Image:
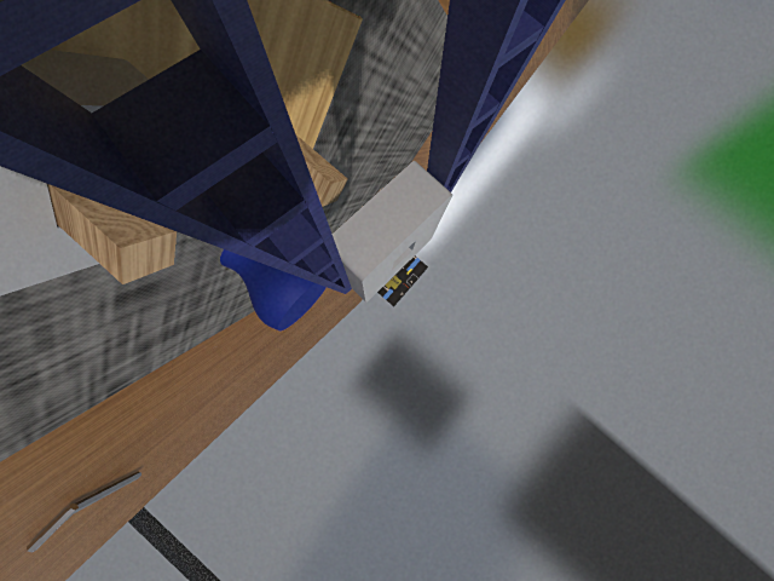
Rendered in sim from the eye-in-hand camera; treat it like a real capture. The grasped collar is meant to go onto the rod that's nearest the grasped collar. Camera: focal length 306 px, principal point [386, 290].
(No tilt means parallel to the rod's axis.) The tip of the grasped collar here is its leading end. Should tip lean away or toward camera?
toward

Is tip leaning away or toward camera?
away

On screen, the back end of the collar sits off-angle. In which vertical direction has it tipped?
Down
